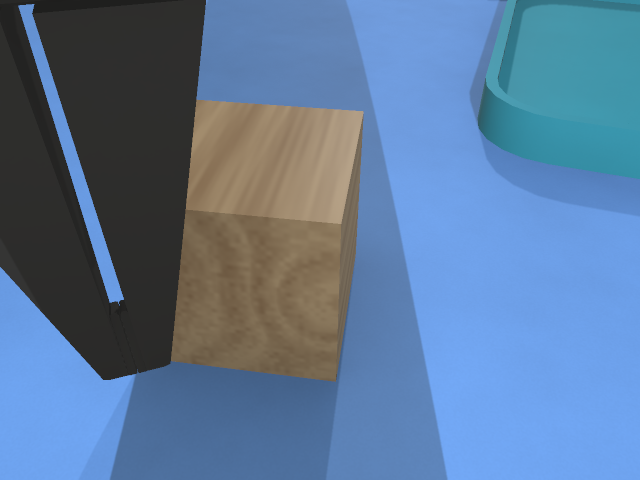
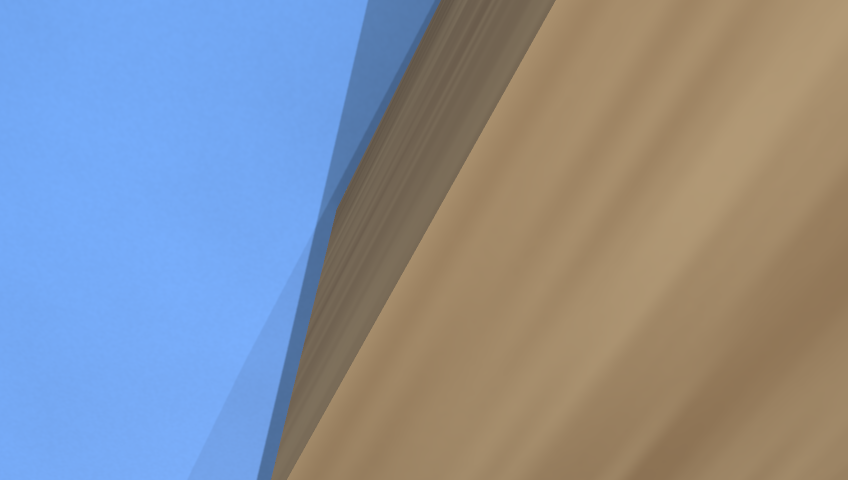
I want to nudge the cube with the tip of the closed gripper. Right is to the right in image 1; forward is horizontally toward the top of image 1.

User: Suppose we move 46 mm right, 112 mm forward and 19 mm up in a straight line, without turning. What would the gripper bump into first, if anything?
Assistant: The cube
